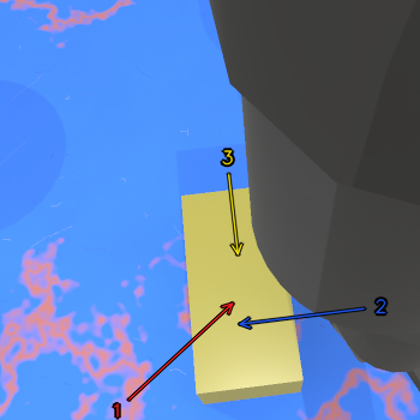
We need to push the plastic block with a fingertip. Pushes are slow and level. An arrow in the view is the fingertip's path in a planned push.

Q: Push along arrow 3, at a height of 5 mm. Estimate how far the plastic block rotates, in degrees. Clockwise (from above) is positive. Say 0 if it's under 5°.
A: 0
